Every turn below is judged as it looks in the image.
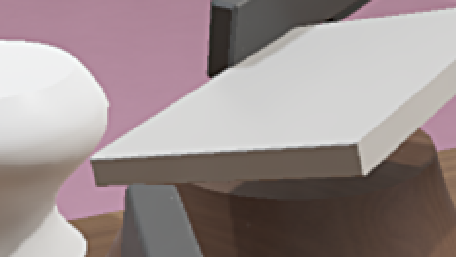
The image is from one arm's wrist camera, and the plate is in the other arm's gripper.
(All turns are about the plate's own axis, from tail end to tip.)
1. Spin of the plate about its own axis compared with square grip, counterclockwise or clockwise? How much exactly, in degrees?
Counterclockwise, 19 degrees
